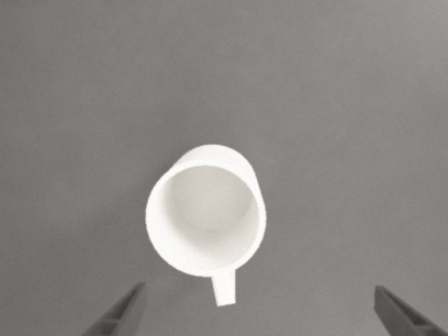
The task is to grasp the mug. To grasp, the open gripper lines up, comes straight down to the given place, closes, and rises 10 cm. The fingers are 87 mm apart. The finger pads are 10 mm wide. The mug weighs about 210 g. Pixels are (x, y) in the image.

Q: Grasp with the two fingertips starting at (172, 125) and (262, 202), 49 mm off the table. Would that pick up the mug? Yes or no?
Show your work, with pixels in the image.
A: Way in: a finger hits the mug at (264, 224).
Answer: No
